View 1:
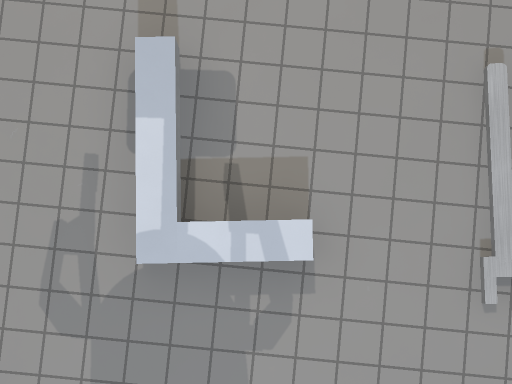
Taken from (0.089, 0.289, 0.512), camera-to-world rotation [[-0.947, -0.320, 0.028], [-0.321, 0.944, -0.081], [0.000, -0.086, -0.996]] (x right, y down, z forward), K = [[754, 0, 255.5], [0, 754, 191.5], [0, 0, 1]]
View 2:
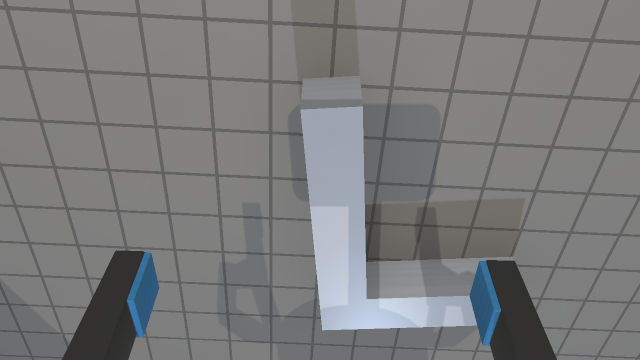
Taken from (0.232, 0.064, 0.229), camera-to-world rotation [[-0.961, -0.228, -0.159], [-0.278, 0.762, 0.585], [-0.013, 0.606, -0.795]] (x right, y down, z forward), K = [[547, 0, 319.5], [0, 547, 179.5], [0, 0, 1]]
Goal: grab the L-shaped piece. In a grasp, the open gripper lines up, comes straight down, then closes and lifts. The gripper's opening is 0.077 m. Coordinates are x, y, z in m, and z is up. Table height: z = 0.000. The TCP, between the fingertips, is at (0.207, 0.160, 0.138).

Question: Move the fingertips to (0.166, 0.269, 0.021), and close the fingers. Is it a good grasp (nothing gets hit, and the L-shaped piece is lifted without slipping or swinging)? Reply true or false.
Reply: true

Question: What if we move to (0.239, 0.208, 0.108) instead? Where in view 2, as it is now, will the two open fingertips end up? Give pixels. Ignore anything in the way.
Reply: (67, 281) and (302, 287)
